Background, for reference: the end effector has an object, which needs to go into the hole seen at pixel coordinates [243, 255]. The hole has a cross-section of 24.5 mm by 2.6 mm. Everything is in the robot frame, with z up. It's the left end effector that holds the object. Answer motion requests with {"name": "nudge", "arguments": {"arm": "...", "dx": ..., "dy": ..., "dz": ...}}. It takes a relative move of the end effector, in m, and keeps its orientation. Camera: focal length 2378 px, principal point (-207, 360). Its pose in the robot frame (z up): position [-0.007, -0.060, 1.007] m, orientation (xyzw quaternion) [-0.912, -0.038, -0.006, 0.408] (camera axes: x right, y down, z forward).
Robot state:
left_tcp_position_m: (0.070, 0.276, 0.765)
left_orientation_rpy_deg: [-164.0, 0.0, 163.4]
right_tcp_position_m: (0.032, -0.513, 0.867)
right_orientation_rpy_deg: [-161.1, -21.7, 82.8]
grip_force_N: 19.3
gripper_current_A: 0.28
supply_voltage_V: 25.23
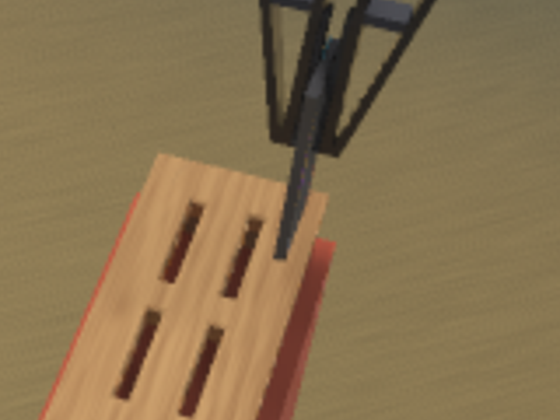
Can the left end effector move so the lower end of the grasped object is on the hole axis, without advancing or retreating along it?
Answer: {"name": "nudge", "arguments": {"arm": "left", "dx": -0.007, "dy": 0.002, "dz": 0.000}}
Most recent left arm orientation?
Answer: [-164.0, 0.0, 163.4]
